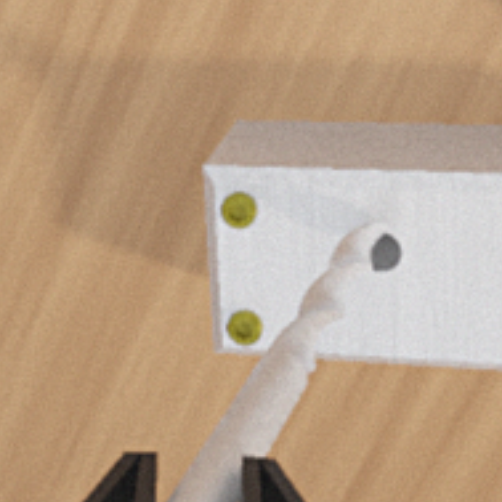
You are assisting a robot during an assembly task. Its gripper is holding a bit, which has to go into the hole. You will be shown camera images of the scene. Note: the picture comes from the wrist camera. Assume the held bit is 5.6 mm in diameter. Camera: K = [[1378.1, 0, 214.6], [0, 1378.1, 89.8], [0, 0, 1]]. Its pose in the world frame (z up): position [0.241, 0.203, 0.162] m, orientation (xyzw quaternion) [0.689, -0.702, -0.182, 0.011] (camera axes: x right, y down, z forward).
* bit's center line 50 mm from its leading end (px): [258, 412]
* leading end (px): [369, 232]
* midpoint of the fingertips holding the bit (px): [198, 484]
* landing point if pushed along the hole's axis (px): [371, 228]
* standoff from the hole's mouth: 2 mm
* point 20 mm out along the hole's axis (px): [359, 313]
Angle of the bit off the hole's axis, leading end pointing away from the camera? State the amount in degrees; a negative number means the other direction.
-2.2
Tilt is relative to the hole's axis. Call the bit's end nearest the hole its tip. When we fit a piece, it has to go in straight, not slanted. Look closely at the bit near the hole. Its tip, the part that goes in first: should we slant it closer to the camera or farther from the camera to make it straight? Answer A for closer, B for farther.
B
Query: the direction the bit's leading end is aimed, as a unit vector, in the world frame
[0.01, -0.10, -1.00]
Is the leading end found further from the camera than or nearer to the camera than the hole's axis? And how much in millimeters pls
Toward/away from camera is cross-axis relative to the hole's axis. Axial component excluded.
nearer, 3 mm
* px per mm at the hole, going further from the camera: 6.7
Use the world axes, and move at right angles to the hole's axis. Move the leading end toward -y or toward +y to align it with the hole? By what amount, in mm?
-y, 1 mm
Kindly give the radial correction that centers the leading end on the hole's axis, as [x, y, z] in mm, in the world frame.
[-3.4, -1.1, 0.0]
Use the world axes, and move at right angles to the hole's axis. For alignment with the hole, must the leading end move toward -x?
yes
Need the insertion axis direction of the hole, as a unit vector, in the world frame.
[0.00, 0.00, -1.00]
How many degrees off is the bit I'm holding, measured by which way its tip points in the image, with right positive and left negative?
5.2°
